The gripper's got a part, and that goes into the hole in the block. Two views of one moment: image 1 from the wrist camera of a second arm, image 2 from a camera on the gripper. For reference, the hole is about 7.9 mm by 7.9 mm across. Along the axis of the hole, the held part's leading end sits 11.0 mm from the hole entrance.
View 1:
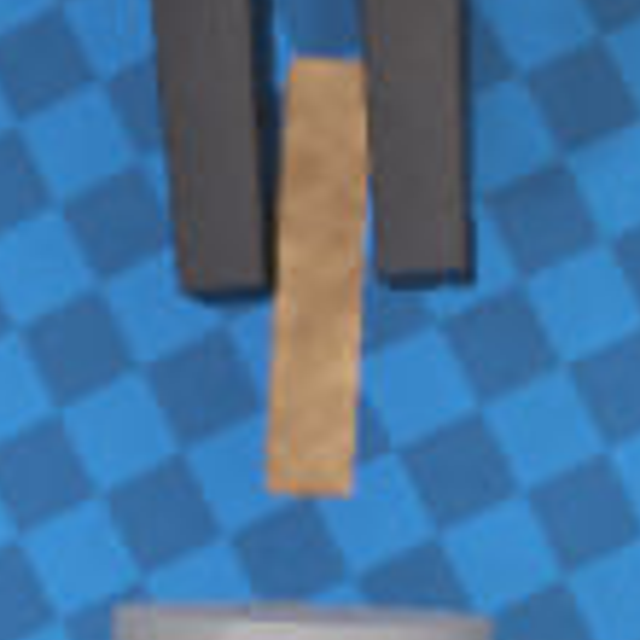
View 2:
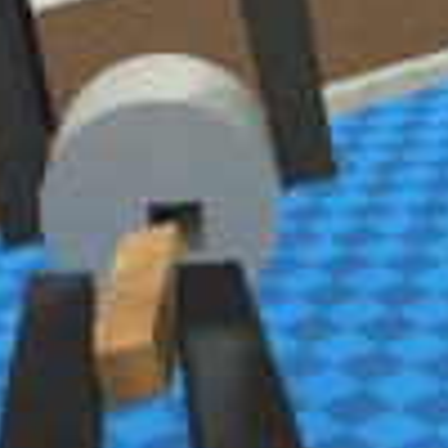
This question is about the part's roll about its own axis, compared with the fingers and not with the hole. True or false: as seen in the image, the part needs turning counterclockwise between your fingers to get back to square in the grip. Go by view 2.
False

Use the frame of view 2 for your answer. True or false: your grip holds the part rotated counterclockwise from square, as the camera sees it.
True

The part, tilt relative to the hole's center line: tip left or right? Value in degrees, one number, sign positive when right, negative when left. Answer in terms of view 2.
2

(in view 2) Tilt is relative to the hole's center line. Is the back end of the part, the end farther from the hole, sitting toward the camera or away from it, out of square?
Toward the camera

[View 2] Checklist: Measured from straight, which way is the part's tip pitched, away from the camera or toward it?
The tip is pitched 5° away from the camera.

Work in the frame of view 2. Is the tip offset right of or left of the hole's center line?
left

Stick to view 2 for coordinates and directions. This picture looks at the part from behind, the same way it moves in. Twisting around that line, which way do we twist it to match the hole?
Clockwise.
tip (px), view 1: [306, 493]
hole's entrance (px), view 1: [282, 610]
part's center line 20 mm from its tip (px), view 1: [317, 279]
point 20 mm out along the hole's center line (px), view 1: [289, 398]
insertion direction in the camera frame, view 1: [-0.04, 1.00, 0.09]
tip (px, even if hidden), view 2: [157, 252]
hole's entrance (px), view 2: [176, 227]
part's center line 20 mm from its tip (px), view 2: [144, 306]
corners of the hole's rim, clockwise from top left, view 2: [147, 203], [202, 202], [204, 251], [150, 253]
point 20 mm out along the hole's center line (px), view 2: [170, 288]
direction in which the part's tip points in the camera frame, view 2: [0.09, -0.35, 0.93]
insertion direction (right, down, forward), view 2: [0.05, -0.43, 0.90]
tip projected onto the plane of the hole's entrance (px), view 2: [161, 221]
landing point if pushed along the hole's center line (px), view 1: [302, 611]

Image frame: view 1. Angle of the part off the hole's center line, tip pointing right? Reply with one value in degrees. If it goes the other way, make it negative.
-1
